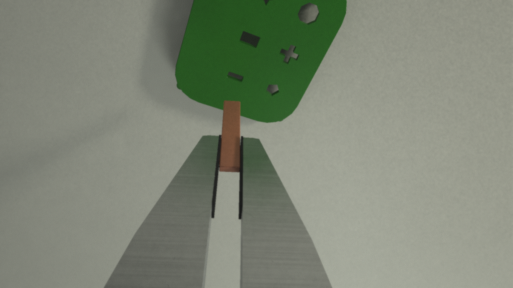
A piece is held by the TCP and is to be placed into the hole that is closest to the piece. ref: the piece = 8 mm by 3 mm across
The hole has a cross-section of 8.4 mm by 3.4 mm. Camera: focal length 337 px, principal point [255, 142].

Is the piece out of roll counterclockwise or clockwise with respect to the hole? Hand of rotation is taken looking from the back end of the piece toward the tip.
counterclockwise
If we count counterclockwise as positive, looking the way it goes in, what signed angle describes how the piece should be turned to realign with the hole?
-16°
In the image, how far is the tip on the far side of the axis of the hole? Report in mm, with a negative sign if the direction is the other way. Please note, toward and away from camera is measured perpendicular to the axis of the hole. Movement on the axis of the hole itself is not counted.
3.0
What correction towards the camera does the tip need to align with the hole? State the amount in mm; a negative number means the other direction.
3.0
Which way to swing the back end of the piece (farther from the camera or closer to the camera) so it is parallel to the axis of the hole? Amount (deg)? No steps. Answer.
closer, 1°
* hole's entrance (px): [235, 76]
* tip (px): [231, 103]
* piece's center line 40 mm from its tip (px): [230, 156]
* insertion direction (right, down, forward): [-0.03, -0.60, 0.80]
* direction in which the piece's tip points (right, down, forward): [-0.04, -0.62, 0.78]
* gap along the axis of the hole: 23.1 mm
